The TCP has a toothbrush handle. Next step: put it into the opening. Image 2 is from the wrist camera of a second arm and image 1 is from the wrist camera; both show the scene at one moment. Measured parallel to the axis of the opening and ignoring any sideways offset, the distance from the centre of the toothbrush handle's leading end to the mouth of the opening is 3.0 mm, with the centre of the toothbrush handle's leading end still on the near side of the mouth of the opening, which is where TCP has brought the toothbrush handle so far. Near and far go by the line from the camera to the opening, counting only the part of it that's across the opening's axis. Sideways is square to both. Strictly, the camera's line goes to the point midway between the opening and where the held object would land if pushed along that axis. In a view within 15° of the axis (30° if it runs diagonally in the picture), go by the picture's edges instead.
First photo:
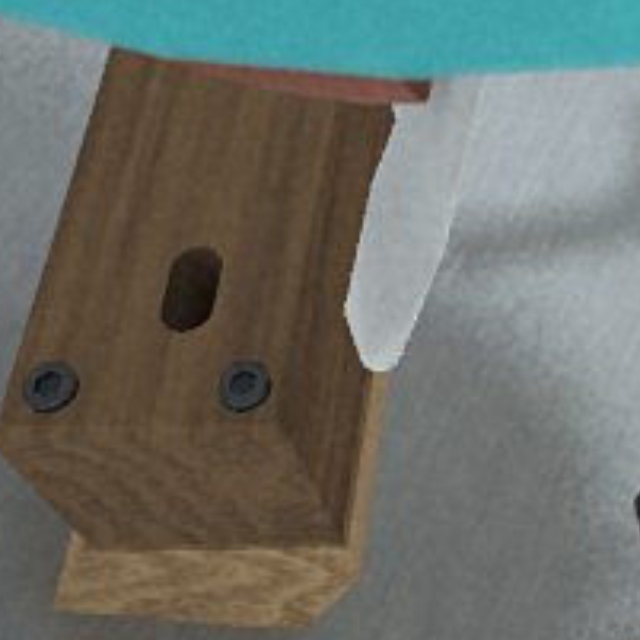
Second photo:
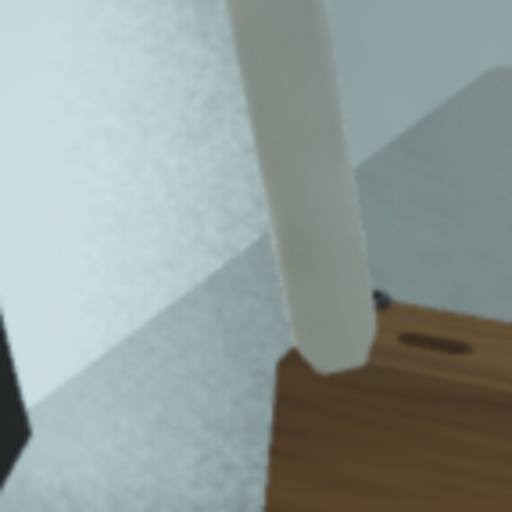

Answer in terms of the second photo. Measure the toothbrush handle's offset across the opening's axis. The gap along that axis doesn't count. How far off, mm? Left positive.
11.5 mm
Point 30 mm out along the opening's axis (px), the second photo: (466, 125)
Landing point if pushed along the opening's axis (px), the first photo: (374, 348)
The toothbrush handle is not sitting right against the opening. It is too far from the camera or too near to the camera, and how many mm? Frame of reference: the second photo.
Too near to the camera, by 20.3 mm.
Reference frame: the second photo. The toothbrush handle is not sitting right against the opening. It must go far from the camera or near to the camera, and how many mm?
Far from the camera, by 20.3 mm.
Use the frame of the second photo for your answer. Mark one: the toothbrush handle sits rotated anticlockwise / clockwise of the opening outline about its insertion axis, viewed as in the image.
anticlockwise
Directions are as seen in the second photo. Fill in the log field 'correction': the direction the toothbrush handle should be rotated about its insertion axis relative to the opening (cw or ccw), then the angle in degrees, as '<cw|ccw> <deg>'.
cw 26
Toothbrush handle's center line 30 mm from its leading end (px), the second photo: (295, 108)
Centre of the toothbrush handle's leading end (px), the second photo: (340, 364)
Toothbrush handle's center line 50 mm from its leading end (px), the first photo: (409, 211)
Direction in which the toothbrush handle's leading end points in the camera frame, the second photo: [0.09, 0.88, 0.47]
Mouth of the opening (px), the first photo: (191, 288)
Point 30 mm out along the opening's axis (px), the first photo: (121, 157)
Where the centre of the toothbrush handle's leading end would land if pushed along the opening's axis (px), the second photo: (338, 388)
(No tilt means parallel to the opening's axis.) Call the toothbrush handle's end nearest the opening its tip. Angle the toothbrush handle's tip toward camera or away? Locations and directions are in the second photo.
toward
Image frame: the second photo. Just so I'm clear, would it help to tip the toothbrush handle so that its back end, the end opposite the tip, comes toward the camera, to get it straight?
No
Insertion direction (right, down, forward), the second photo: [-0.14, 0.94, 0.30]
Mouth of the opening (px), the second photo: (435, 343)
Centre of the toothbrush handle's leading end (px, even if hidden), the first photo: (371, 337)
